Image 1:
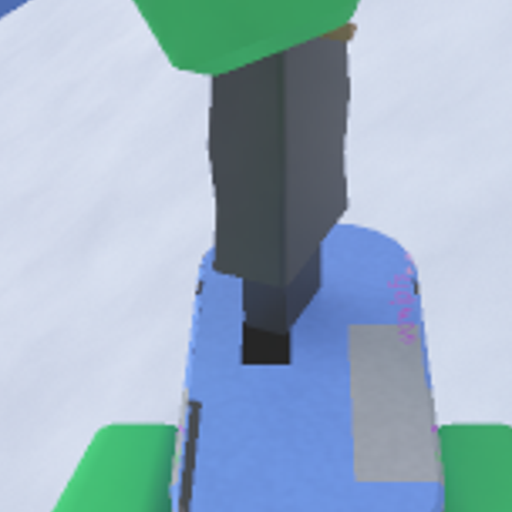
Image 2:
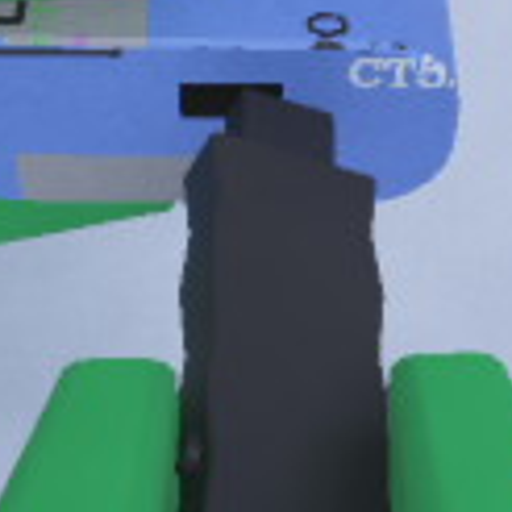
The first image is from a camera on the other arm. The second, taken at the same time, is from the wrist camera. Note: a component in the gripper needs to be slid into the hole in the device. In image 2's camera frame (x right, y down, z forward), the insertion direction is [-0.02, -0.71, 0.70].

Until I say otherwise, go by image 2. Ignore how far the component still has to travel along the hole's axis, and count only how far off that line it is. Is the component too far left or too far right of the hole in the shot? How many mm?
Right, 3.5 mm

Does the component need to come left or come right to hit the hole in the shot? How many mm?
Left, 3.5 mm

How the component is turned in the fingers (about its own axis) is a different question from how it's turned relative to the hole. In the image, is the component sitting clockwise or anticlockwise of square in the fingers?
clockwise

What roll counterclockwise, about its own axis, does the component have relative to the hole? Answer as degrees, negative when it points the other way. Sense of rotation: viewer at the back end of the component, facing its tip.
-23

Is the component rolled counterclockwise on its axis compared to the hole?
no

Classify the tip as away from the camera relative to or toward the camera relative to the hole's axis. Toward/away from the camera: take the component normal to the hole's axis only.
away

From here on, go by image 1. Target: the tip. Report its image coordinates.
(283, 306)

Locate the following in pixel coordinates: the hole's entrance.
(266, 335)

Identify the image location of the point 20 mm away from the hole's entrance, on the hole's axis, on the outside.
(262, 92)

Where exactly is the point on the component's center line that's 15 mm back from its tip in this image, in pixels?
(282, 132)

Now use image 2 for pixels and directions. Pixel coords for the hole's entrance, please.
(231, 100)

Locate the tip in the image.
(279, 114)

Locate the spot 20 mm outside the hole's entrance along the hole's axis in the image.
(227, 328)

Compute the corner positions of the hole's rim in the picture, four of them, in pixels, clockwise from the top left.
(179, 82), (282, 83), (281, 118), (180, 117)

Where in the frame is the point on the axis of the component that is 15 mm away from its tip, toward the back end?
(281, 279)

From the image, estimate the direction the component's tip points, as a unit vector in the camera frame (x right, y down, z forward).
[-0.02, -0.71, 0.70]

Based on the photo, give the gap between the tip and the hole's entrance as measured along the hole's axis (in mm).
0.2 mm

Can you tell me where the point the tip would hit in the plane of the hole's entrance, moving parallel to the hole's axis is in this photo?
(279, 112)

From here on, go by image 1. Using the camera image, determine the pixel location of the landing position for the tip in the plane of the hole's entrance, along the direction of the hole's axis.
(283, 308)
